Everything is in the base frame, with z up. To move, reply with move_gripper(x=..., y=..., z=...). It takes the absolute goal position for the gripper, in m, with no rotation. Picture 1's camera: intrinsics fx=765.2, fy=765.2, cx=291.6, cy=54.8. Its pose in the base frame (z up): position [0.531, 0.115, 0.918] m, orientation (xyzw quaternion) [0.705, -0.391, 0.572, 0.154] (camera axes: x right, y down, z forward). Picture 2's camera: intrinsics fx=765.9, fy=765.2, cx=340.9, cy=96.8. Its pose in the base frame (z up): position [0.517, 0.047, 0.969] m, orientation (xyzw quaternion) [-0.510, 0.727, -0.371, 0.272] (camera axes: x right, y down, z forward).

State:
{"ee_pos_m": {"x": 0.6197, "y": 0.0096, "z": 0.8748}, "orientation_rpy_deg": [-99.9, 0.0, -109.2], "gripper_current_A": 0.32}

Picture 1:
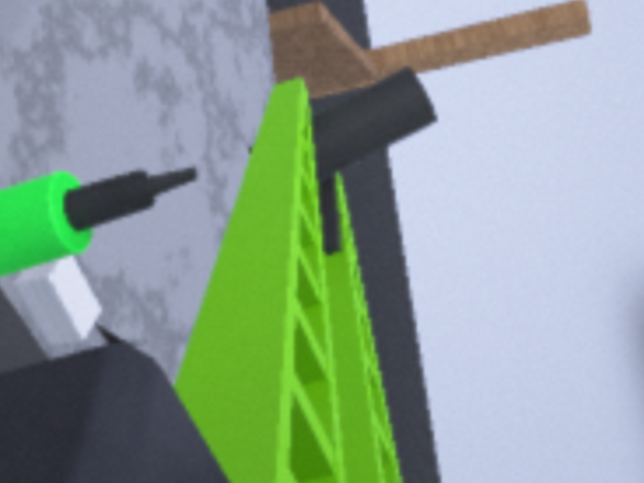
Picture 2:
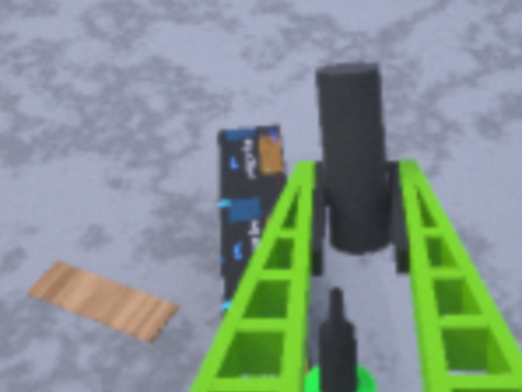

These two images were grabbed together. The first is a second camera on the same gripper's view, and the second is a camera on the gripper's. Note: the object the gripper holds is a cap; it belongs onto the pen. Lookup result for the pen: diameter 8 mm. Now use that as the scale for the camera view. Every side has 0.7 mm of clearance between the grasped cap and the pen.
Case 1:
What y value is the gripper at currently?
0.0096
